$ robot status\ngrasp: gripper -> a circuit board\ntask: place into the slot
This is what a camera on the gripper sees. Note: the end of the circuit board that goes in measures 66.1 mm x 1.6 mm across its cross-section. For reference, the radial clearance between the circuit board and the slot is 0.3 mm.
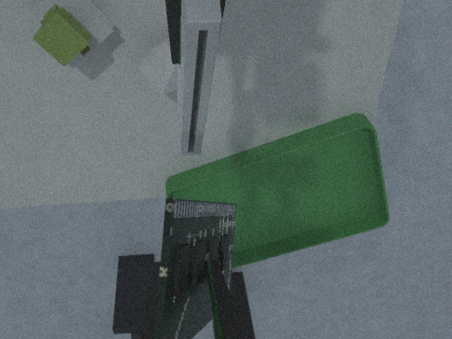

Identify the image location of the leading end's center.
[210, 201]
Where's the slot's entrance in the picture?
[195, 105]
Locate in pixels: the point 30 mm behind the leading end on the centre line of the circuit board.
[202, 312]
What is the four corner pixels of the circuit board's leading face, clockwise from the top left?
[168, 198], [231, 203], [235, 203], [175, 198]
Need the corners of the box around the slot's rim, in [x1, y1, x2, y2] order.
[187, 32, 207, 151]
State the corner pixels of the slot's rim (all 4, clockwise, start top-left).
[198, 32], [207, 32], [193, 151], [187, 151]
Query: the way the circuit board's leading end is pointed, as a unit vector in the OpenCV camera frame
[0.09, -0.99, 0.11]
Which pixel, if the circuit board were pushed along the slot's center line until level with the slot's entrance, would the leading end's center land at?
[203, 108]
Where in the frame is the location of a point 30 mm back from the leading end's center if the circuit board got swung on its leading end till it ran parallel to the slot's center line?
[218, 316]
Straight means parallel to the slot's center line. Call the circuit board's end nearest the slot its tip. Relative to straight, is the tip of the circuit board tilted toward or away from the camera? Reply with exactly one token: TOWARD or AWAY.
TOWARD
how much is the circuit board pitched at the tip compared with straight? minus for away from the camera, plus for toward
+18.8°
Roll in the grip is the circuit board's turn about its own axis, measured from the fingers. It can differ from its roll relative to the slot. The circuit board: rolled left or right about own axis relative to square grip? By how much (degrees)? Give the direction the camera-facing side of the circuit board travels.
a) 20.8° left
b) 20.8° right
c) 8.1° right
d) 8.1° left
a
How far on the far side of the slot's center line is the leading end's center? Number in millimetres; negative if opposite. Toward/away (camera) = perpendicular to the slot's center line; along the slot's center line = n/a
1.9
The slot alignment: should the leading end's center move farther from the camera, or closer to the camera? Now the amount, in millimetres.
Closer, 1.9 mm
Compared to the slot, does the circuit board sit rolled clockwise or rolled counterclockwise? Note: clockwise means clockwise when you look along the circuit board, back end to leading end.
Counterclockwise
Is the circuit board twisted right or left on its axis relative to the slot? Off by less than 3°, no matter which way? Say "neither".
Left
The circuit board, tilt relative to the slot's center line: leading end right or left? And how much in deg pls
Right, 8.3°
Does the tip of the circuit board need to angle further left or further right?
Further left
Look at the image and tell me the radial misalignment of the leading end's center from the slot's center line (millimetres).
3.0 mm
